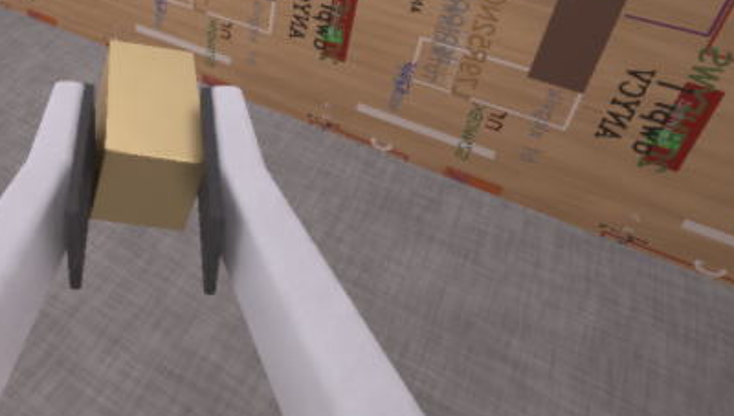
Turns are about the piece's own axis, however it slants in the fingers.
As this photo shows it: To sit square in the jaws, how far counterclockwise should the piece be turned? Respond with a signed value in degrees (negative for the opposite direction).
10
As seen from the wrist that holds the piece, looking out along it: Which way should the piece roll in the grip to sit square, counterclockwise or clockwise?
Counterclockwise
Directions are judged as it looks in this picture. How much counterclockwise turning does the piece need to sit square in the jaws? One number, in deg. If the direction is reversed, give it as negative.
10
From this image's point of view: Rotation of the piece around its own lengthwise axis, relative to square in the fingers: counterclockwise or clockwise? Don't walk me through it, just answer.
Clockwise
